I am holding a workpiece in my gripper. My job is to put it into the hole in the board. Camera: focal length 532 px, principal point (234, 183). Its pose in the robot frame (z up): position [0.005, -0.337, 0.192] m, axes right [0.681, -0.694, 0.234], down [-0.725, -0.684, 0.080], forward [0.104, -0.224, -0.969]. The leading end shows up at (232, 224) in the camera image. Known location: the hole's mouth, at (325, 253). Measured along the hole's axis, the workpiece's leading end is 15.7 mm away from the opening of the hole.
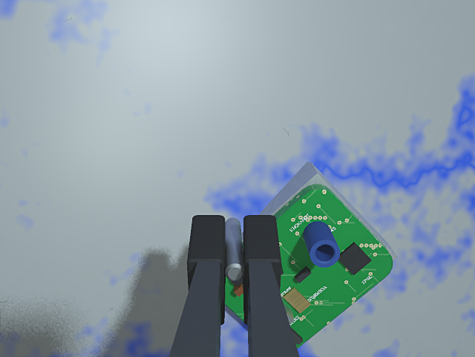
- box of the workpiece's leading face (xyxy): [226, 219, 238, 229]
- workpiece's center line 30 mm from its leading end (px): (234, 272)
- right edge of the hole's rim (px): (334, 251)
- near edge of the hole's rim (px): (323, 245)
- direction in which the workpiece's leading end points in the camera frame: [-0.02, -0.29, 0.96]
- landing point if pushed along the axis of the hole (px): (232, 205)
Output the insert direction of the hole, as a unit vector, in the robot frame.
[0.31, 0.00, -0.95]
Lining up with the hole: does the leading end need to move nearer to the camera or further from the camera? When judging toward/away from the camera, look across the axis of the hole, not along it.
further
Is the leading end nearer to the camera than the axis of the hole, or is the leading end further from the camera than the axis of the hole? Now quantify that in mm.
nearer, 23.1 mm
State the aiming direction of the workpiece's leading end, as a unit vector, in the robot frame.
[0.29, 0.00, -0.96]
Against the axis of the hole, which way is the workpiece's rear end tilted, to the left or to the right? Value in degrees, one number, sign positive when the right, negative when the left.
1
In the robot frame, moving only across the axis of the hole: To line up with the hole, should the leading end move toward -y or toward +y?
-y
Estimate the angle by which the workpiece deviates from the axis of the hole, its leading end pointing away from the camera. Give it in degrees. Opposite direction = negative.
1
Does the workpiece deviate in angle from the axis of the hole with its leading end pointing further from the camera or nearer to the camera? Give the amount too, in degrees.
further, 1 degree
